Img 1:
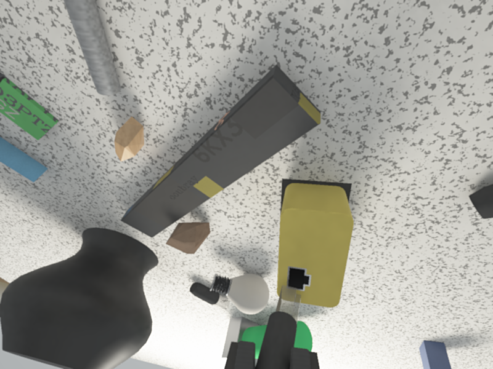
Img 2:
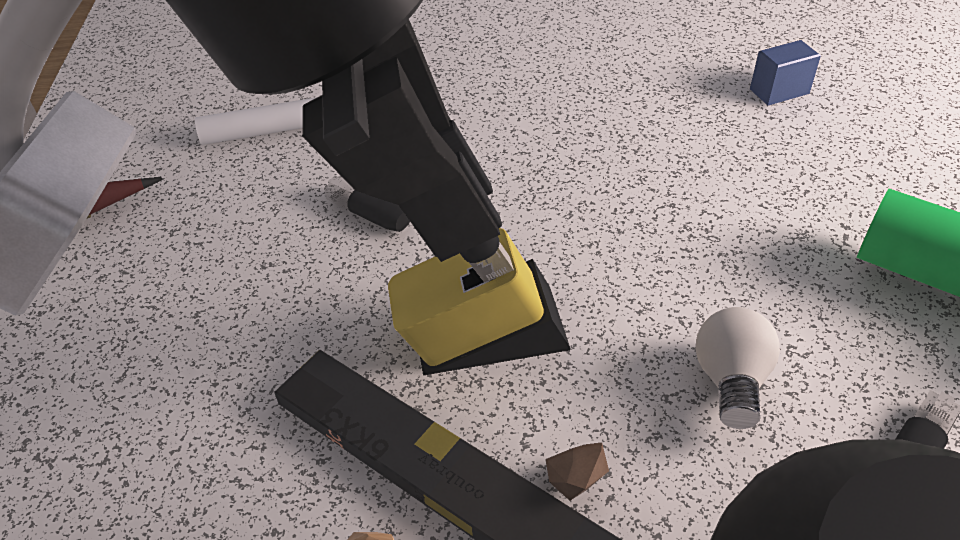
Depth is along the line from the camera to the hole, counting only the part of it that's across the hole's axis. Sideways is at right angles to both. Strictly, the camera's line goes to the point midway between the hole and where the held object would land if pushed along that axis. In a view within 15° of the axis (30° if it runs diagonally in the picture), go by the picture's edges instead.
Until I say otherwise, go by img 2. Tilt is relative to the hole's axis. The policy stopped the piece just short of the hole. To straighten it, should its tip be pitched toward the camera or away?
Its tip should be pitched toward the camera.
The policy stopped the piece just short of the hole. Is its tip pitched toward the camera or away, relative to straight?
Its tip is pitched away from the camera.
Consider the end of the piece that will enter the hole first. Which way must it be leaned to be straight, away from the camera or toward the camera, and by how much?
Toward the camera, 5°
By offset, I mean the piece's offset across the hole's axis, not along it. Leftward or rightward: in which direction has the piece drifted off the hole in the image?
Rightward
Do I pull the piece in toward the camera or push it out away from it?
Push it out away from the camera, 5 mm.
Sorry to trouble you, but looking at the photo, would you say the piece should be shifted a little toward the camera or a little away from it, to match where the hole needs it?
away
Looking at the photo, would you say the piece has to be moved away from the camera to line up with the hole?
Yes
